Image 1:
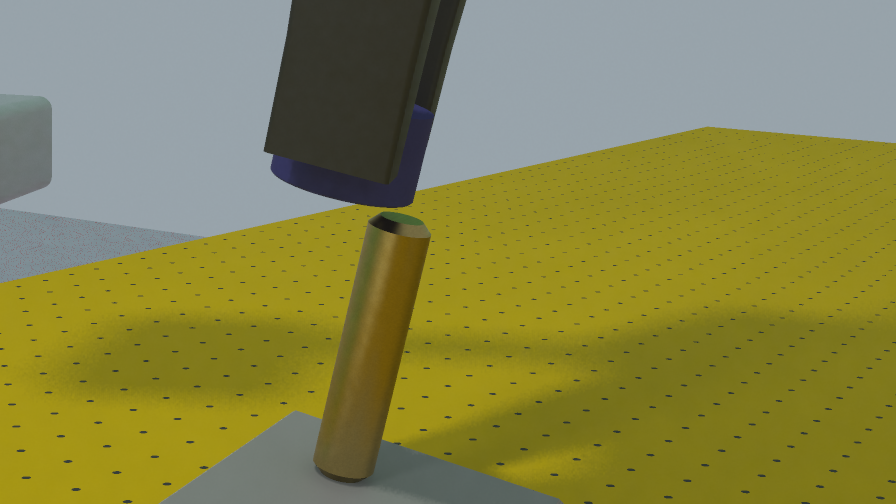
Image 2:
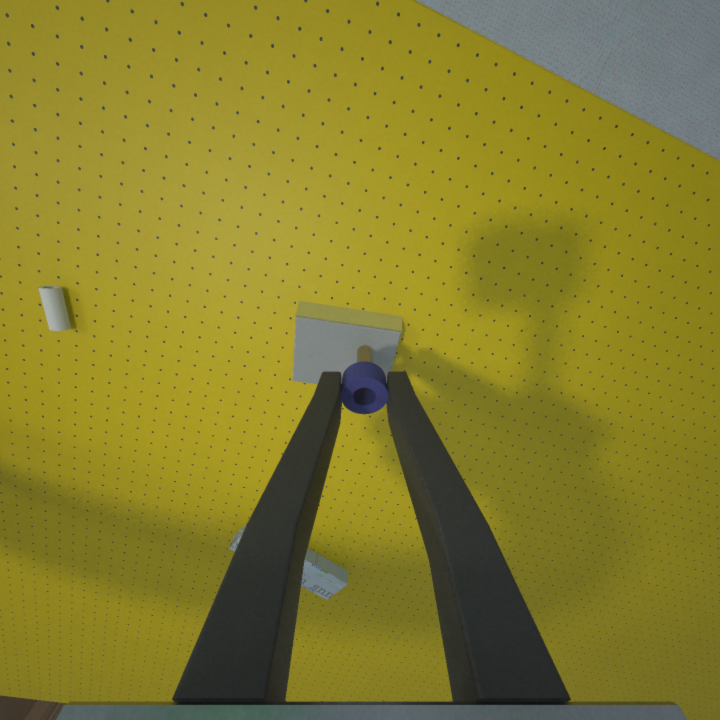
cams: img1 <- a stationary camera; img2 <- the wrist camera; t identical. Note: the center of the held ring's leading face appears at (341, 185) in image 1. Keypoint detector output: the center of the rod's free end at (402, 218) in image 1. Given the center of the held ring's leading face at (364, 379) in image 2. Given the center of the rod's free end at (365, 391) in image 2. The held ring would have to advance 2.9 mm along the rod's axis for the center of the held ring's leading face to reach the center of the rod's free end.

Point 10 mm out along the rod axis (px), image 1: (416, 158)
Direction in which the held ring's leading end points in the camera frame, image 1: [-0.24, 0.94, 0.22]
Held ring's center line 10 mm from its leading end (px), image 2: (364, 391)
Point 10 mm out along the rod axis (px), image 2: (365, 403)
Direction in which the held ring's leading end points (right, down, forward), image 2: [0.00, -0.54, 0.84]
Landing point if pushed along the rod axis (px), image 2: (363, 376)
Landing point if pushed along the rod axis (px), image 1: (338, 202)

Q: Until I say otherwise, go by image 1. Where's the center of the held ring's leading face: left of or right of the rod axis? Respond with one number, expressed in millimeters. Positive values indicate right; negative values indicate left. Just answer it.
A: -10.5

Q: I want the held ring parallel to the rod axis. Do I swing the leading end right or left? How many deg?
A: 0°

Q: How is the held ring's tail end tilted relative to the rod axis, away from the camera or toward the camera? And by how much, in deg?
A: 0°

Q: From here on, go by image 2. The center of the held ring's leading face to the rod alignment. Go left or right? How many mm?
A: Right, 0.6 mm

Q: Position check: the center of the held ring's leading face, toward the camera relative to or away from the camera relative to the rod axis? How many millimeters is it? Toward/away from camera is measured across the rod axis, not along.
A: Toward, 10.5 mm

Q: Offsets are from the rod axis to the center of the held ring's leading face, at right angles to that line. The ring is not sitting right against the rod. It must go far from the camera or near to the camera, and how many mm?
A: Far from the camera, by 10.5 mm.
